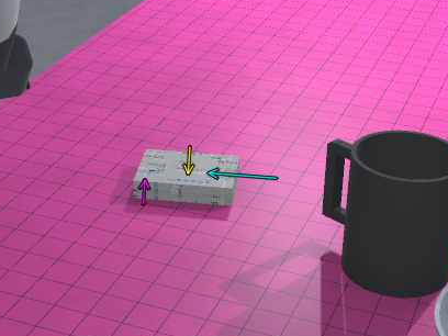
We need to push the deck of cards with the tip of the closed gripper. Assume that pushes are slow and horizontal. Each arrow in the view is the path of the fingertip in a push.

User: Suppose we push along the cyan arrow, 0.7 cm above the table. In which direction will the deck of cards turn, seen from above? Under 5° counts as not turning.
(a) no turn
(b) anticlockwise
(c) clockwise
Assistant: b
